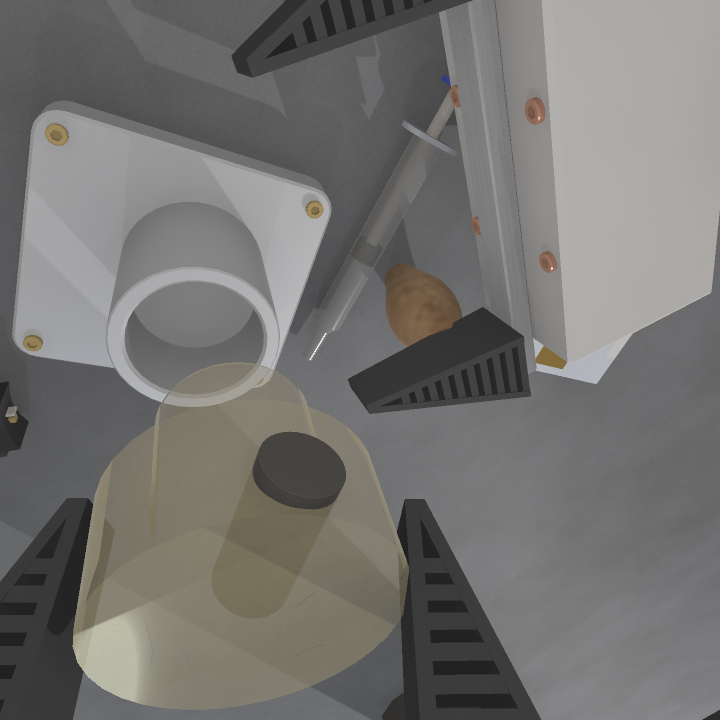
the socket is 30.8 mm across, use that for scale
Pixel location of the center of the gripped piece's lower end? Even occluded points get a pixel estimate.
x=234, y=419
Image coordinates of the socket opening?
x=196, y=343
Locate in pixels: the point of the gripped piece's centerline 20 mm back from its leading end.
x=242, y=498
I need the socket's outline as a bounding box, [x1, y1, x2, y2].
[124, 284, 263, 396]
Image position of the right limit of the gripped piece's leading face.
x=303, y=413
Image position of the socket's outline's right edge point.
x=264, y=339
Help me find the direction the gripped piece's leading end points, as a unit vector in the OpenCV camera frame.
[-0.24, -0.57, 0.78]
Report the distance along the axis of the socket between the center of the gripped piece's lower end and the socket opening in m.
0.028 m
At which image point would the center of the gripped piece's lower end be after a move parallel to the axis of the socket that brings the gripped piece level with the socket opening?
x=225, y=341
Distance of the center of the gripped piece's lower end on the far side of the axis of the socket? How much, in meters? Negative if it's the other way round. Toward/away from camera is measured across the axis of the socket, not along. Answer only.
0.000
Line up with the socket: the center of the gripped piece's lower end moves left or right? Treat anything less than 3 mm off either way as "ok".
left
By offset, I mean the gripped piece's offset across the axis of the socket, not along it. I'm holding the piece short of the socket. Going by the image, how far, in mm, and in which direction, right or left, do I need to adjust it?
7 mm, left
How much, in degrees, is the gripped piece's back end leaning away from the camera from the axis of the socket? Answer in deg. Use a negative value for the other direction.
1
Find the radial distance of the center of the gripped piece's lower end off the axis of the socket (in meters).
0.007
